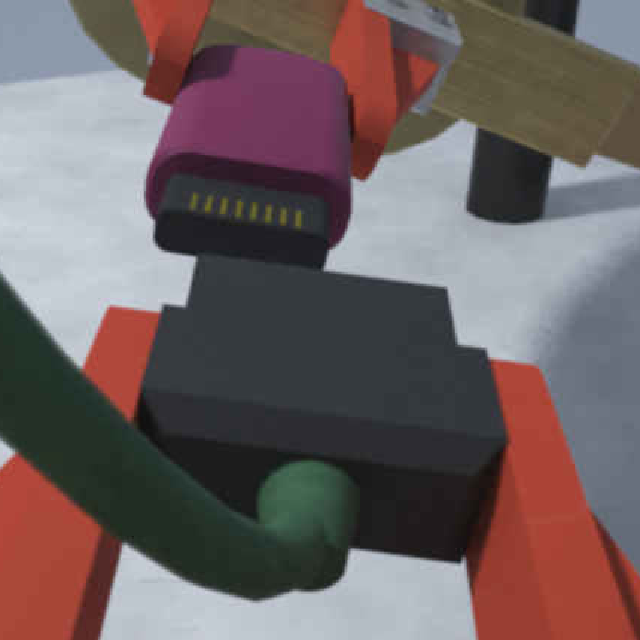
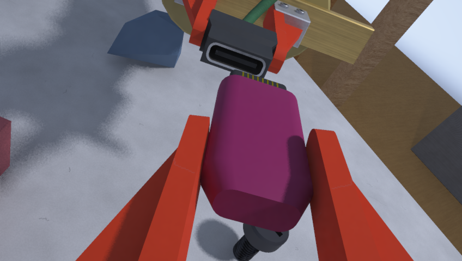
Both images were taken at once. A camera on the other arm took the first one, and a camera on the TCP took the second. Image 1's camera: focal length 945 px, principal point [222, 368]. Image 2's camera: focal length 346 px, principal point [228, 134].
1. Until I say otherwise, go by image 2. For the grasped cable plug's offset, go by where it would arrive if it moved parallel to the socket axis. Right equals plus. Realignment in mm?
-7 mm

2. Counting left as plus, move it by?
7 mm

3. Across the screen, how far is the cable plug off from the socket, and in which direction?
7 mm to the right

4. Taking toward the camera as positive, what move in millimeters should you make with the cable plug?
2 mm

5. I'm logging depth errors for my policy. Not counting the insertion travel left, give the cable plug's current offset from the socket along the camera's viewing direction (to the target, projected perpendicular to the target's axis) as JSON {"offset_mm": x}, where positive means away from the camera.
{"offset_mm": 2}

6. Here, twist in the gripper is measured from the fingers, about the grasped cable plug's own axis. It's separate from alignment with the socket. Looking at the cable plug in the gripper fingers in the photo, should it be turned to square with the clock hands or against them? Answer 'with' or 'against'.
against

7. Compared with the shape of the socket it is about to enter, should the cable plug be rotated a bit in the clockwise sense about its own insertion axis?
Yes

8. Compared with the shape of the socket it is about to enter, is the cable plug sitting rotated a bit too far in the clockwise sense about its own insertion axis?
No
